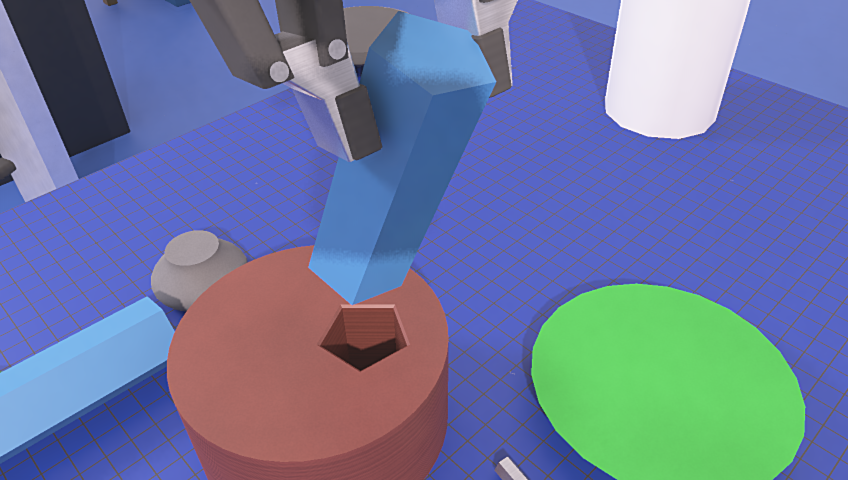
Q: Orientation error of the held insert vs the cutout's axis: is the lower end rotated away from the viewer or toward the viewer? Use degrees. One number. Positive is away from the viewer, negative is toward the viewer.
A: +12
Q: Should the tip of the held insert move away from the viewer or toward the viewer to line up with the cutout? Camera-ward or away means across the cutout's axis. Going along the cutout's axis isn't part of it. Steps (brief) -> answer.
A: Lower end at (356, 264), cutout at (364, 333)
Gap along the axis ≈ 35.6 mm
Pushed straight in, it lands at (364, 330)
Its miss has a component of 2.2 px away from the viewer
Scale that way ≈ 1.93 px/mm
Offset = 2.2 / 1.93 = 1.1 mm
So: toward
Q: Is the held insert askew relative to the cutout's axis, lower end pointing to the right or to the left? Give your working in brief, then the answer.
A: Lower end at (356, 264)
50 mm back along its center line: (392, 168)
If it were straight, that would be at (343, 146)
The difference has a component of 45.3 px to the right
At about 3.28 px/mm, that's 45.3 / 3.28 = 13.8 mm
Its back end leans asin(13.8 / 50) = 16° that way, so its lower end points to the left
So: left
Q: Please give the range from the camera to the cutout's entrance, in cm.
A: 26.9 cm
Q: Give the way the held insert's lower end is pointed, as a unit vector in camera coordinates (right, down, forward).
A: [-0.29, 0.61, 0.74]
